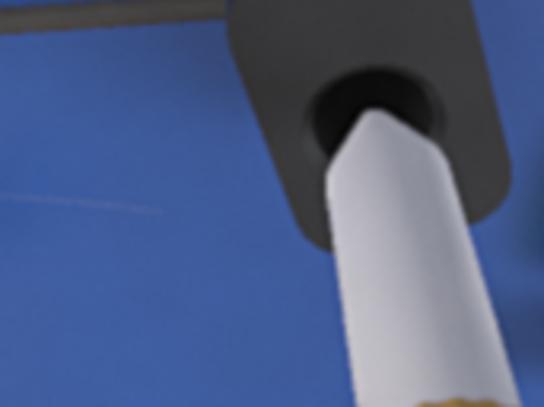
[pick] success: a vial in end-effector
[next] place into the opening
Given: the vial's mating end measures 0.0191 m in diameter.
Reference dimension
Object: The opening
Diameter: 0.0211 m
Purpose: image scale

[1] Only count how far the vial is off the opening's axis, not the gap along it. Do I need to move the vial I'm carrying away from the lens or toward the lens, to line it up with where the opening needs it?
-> I need to move it away from the lens.
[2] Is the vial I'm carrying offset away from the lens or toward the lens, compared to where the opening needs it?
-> It's offset toward the lens.
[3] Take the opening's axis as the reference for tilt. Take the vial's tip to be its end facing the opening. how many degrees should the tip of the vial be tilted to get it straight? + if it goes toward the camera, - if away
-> -2°
